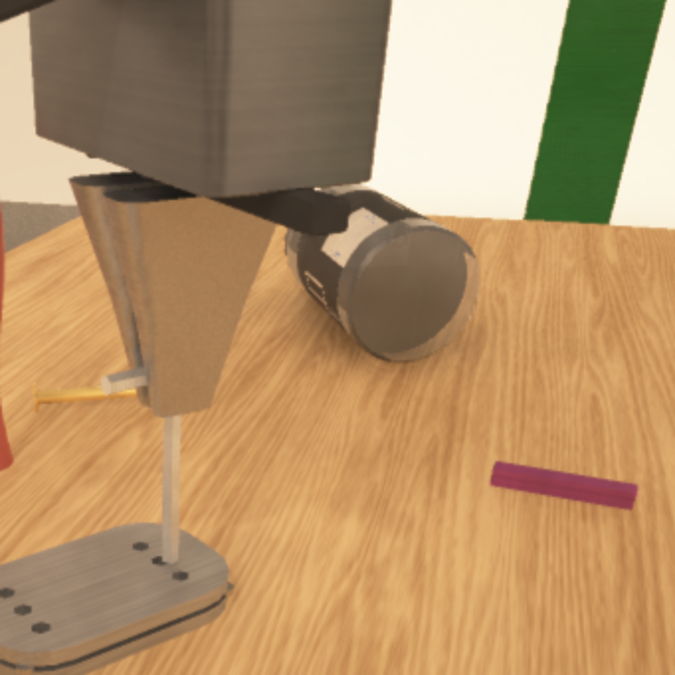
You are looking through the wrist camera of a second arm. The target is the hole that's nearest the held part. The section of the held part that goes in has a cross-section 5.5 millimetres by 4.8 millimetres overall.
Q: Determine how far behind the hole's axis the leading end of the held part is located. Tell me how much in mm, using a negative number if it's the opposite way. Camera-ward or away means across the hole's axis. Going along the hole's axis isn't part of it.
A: -1
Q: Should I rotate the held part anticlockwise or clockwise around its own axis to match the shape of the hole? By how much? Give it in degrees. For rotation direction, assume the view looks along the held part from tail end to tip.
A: Unclear from this view: somewhere between 39 deg clockwise and 11 deg anticlockwise. I'd look again from closer, or from another side.
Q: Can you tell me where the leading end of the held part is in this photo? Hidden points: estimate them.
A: (170, 559)
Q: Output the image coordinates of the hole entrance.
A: (160, 560)
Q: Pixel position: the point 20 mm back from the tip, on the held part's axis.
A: (170, 501)
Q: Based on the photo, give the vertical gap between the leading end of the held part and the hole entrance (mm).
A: 1
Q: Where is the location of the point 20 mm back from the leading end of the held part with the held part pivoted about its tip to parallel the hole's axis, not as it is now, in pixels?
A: (171, 501)
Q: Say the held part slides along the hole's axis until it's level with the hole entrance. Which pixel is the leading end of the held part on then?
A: (170, 562)
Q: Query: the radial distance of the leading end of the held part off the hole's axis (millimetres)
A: 3
